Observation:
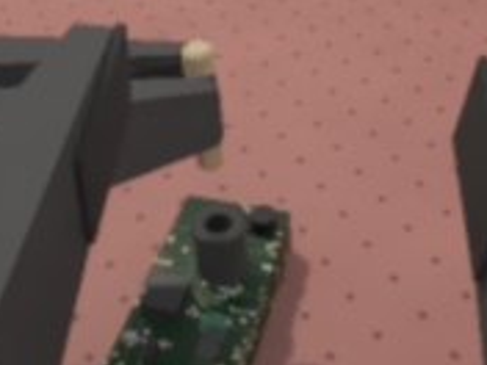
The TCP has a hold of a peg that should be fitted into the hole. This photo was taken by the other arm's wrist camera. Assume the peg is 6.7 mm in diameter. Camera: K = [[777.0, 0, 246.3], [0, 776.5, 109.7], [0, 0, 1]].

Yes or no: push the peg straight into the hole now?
Yes. It's lined up and straight, so guide it straight in.
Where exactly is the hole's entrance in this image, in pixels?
(218, 223)
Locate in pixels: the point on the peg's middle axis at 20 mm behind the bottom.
(203, 97)
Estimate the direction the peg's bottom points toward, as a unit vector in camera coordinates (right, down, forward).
[0.06, 0.79, 0.62]
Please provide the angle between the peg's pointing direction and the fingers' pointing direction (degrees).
90.0
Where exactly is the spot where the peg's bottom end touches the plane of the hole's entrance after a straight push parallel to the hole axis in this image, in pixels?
(218, 223)
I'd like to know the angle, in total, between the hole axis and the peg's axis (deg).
0.0
